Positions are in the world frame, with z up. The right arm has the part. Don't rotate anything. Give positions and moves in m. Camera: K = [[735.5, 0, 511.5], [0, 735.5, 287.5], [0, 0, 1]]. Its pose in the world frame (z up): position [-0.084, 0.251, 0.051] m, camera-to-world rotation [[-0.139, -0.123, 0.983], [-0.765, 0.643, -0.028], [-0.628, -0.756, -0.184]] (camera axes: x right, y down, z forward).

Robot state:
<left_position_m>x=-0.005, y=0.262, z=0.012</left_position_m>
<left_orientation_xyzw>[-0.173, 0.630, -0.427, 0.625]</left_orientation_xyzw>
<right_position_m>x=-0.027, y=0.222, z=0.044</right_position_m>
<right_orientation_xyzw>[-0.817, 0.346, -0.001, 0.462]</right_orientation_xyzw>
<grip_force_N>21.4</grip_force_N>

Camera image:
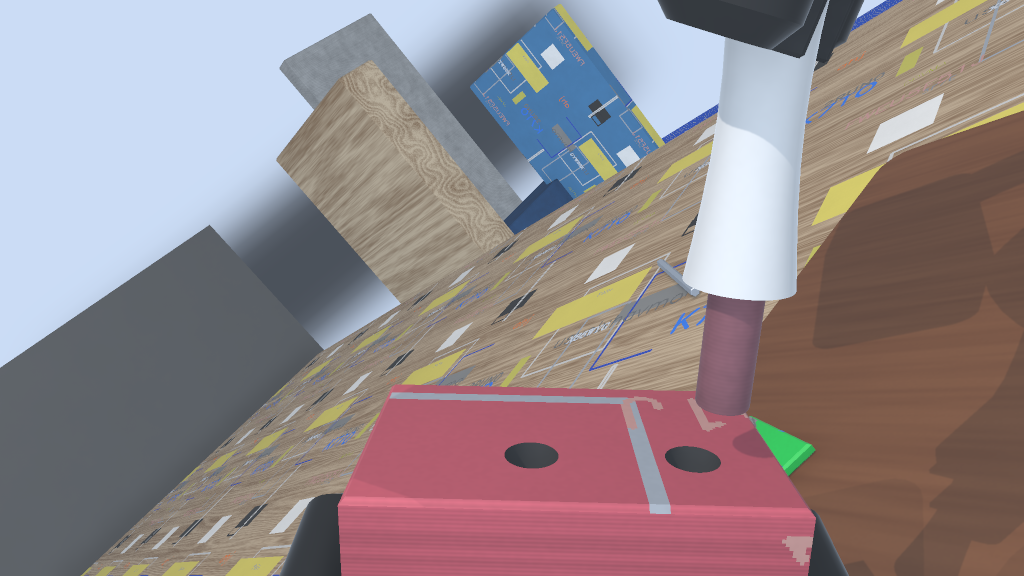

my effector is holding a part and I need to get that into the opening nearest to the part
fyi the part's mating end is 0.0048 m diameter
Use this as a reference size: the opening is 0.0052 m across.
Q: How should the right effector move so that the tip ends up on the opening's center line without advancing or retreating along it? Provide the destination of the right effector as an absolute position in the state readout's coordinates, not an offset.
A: x=-0.025, y=0.223, z=0.045

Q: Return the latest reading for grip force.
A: 21.4 N
